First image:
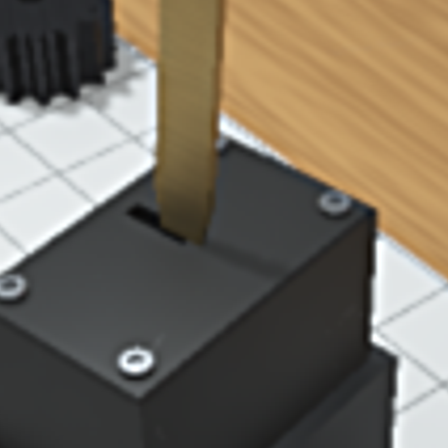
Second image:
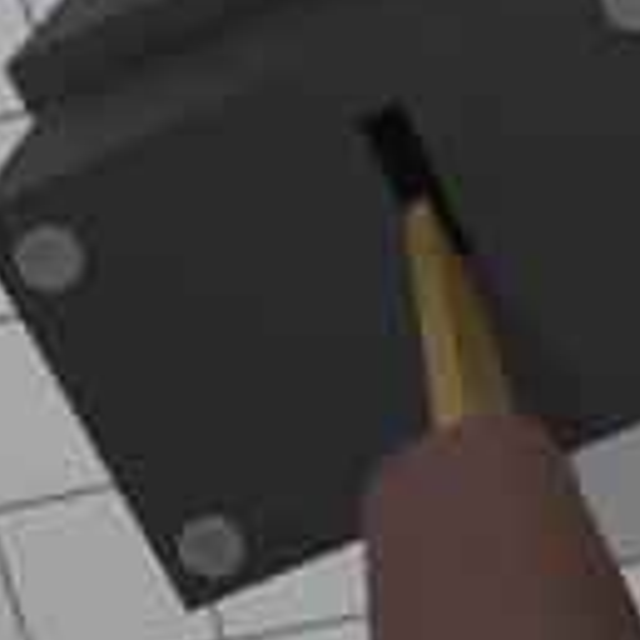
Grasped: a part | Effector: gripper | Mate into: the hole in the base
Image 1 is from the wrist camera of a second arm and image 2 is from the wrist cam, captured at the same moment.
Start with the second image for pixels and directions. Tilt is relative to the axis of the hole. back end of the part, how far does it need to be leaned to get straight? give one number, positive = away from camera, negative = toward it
+5°
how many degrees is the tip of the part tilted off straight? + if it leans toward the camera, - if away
-5°
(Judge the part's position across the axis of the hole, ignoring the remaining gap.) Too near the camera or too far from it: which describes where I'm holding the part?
Too far from it.
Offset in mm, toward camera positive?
-4.5 mm
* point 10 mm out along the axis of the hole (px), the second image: (407, 230)
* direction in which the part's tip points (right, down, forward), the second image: [-0.10, -0.25, 0.96]
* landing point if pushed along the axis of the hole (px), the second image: (443, 244)
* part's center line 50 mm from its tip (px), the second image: (492, 497)
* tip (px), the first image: (182, 235)
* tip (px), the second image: (443, 246)
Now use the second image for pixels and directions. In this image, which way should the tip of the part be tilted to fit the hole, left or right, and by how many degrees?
Right, 6 degrees
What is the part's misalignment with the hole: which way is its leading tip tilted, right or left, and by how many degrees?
Left, 6 degrees
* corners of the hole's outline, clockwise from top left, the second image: (357, 121), (400, 102), (473, 249), (432, 267)
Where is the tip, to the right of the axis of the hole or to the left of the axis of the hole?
right
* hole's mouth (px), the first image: (159, 223)
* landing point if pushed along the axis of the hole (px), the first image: (182, 236)
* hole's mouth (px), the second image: (416, 185)
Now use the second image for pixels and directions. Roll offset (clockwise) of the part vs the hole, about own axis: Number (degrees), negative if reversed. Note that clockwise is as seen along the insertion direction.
0
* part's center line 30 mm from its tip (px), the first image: (189, 77)
